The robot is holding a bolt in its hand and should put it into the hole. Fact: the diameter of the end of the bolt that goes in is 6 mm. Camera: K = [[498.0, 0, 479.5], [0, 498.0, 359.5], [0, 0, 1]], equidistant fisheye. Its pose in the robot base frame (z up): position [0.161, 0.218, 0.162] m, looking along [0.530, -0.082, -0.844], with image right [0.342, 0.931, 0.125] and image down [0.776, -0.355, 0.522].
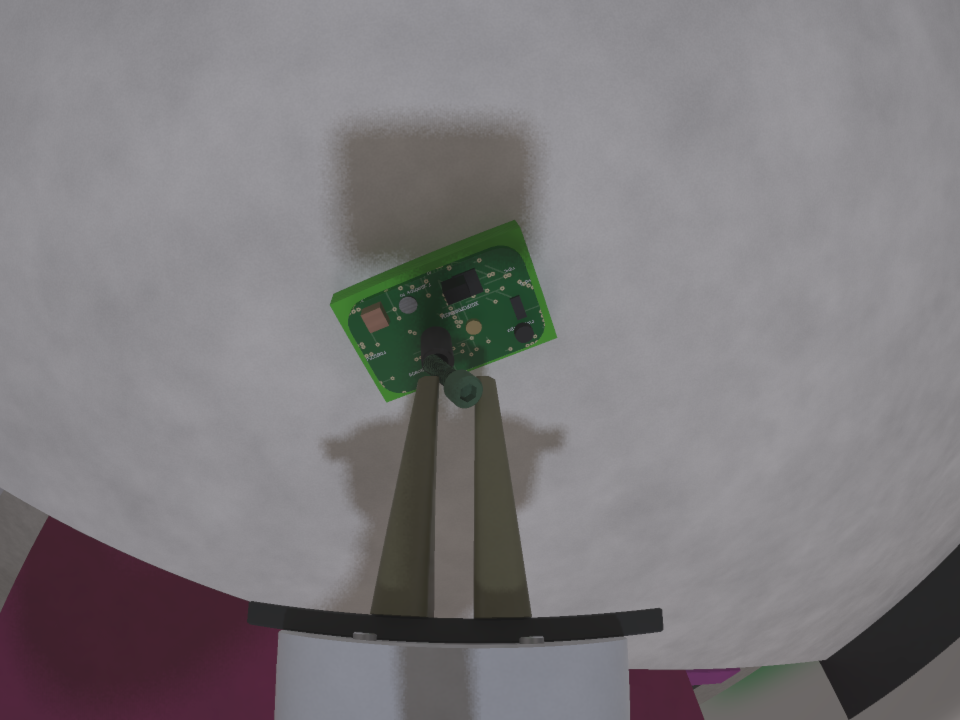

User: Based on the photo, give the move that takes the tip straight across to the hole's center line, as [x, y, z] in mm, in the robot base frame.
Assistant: [3.5, 1.0, 0.0]
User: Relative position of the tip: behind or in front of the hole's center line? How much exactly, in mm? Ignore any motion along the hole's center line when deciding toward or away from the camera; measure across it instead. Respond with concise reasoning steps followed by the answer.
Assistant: Tip at (431, 363), hole at (437, 362)
Gap along the axis ≈ 4.8 mm
Pushed straight in, it lands at (430, 355)
Its miss has a component of 8.0 px toward the viewer
Scale that way ≈ 2.69 px/mm
Offset = 8.0 / 2.69 = 3.0 mm
Answer: in front, 3.0 mm
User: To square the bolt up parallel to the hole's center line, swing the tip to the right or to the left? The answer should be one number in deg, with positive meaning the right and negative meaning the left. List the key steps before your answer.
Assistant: Tip at (431, 363)
20 mm back along its center line: (459, 385)
If it were straight, that would be at (434, 401)
The difference has a component of 26.1 px to the right
At about 3.65 px/mm, that's 26.1 / 3.65 = 7.2 mm
Its rear end leans asin(7.2 / 20) = 21° that way, so its tip points to the left
Answer: 21
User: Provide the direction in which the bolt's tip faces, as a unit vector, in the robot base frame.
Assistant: [0.05, -0.39, -0.92]
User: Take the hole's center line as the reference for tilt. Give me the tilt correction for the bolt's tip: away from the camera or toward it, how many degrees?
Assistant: Toward the camera, 11°
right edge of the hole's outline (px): (448, 361)
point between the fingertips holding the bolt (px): (457, 378)
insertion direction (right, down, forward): [-0.12, -0.52, 0.84]
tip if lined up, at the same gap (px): (438, 370)
